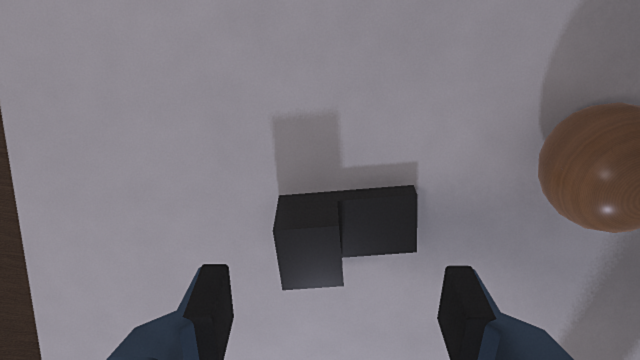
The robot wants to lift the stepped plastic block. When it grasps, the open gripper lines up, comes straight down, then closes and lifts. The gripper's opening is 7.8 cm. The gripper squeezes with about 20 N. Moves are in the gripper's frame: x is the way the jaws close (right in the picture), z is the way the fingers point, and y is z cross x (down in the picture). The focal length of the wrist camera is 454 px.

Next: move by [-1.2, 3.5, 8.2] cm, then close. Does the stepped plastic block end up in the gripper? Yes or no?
Yes

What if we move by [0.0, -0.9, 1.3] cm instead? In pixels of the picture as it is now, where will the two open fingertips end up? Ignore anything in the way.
[235, 250] and [436, 252]

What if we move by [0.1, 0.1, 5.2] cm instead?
[252, 219] and [416, 220]

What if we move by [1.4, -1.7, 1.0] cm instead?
[269, 238] and [476, 239]
